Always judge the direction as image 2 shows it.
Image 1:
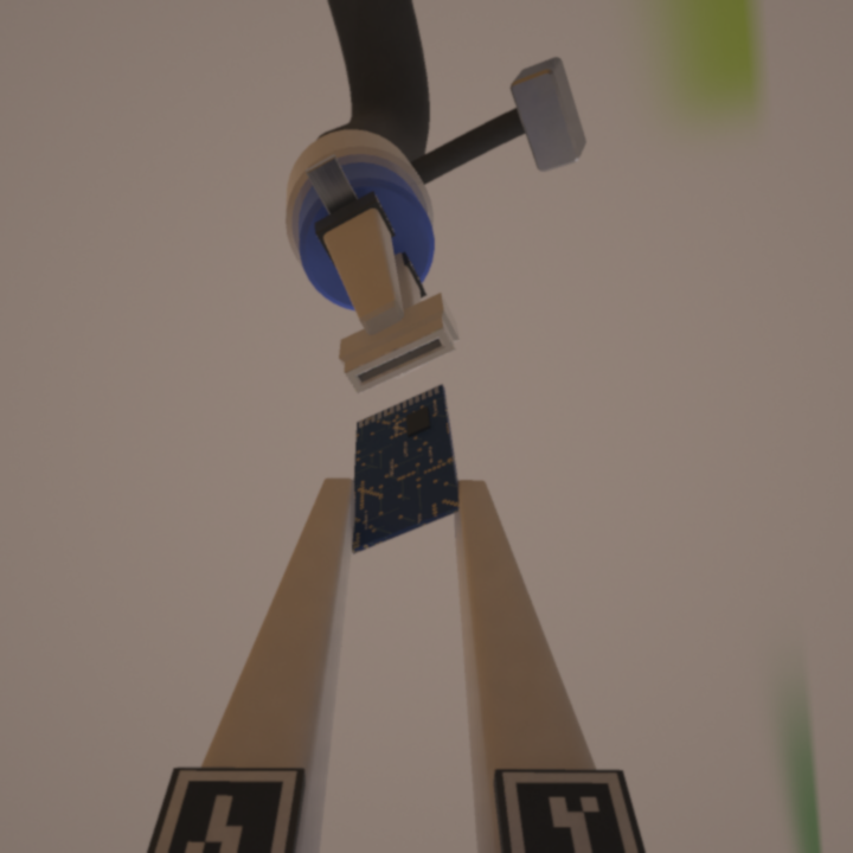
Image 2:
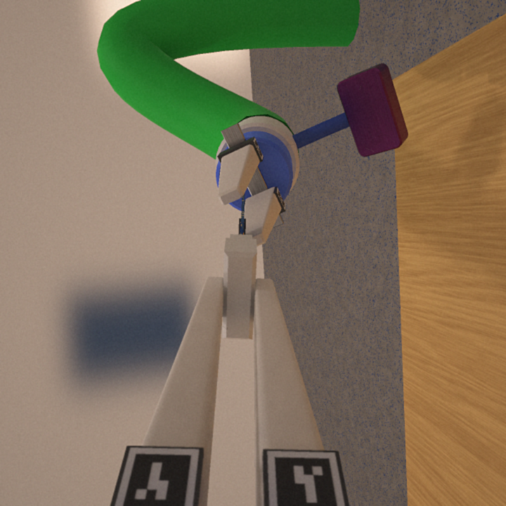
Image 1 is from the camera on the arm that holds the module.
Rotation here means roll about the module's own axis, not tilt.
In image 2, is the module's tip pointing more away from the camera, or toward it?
Toward

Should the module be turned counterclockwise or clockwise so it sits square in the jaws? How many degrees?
Counterclockwise, 27.6°
